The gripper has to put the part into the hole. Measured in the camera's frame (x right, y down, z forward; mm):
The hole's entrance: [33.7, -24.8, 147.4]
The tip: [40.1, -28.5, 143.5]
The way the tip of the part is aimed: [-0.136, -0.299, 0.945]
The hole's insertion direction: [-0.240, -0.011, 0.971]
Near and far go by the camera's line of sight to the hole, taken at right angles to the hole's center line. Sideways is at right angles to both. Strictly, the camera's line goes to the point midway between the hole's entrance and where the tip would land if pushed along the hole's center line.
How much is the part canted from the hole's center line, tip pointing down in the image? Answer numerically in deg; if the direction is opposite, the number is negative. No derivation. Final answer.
-14
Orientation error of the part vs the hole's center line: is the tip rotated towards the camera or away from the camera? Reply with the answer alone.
away
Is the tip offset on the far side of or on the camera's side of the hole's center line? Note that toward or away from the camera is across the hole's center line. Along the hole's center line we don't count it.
far side
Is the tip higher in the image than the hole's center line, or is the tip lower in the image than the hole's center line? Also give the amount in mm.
1.8 mm higher
